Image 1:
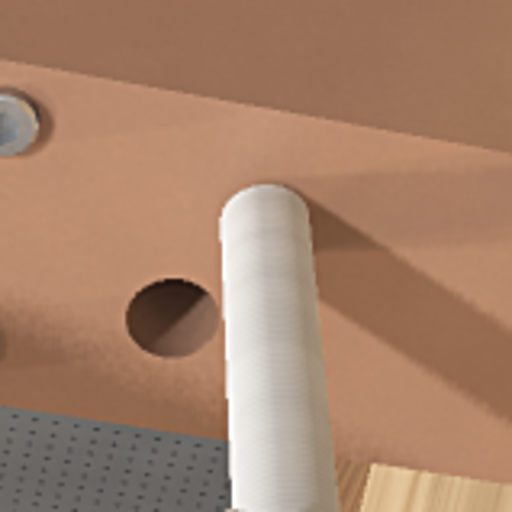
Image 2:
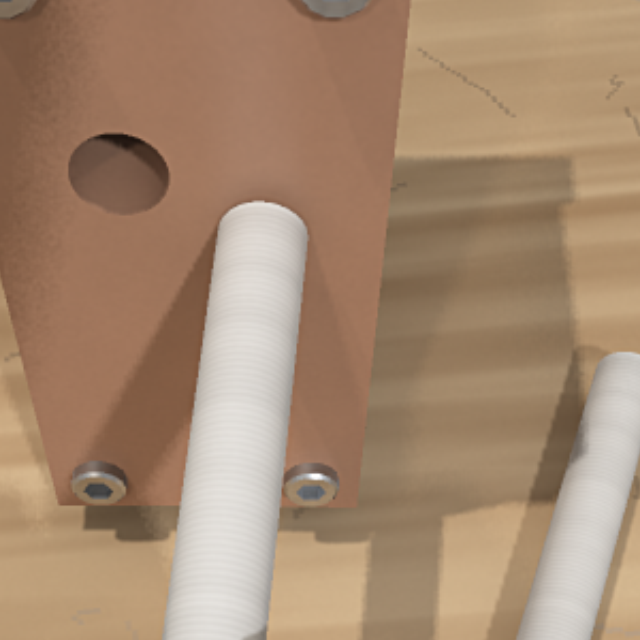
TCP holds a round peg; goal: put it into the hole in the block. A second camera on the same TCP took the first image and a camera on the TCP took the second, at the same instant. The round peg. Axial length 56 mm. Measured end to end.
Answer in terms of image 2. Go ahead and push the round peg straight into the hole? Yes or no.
No. Swing the round peg's back end 4° to the right and 5° nearer to the camera, pivoting on its tip. Shift the round peg 0.0125 m to the left and 0.0047 m nearer to the camera. Then guide it straight in.
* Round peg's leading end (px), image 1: [264, 220]
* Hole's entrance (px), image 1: [172, 318]
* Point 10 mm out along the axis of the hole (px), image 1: [166, 389]
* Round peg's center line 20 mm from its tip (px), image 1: [276, 380]
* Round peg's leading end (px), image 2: [263, 235]
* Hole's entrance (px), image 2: [118, 175]
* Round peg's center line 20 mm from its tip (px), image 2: [239, 428]
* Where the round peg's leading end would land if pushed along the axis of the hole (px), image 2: [263, 230]
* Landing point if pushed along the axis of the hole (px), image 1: [264, 217]

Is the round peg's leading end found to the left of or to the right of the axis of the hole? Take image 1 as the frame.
Right

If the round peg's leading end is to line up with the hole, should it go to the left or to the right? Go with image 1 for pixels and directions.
Left
